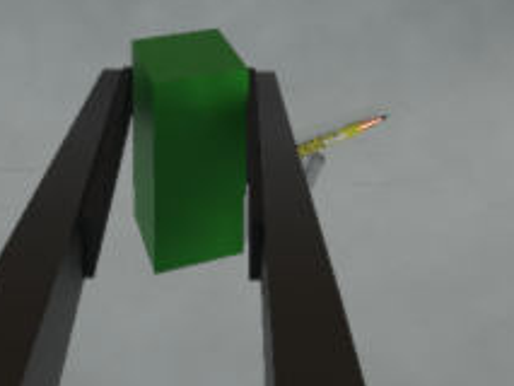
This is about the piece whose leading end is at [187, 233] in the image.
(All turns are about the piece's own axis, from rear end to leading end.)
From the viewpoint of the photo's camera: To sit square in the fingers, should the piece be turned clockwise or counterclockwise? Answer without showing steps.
Clockwise

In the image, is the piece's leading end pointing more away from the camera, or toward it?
Away

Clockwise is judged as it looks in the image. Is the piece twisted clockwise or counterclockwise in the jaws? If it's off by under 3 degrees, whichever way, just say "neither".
Counterclockwise
